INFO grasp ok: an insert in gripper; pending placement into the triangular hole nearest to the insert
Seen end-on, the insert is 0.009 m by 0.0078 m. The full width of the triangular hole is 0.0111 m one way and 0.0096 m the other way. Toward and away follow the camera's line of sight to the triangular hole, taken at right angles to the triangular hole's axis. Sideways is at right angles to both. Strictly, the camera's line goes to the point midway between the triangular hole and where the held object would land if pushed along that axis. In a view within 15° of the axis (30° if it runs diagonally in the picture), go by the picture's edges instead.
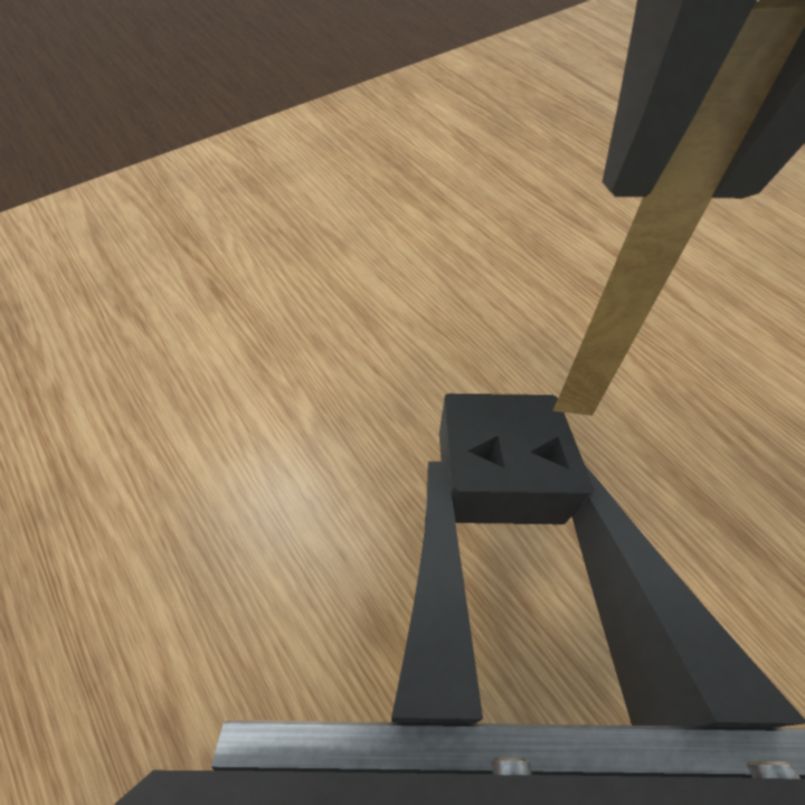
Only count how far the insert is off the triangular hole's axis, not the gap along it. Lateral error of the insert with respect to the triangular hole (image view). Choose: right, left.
Left

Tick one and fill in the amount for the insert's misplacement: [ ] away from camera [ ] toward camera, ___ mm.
Away from camera, 1 mm

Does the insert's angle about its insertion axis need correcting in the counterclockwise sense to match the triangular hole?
No.

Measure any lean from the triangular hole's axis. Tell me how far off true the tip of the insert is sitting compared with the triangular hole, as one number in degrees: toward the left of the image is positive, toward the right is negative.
-3°

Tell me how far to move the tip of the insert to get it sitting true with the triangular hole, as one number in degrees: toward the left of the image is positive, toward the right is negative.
3°
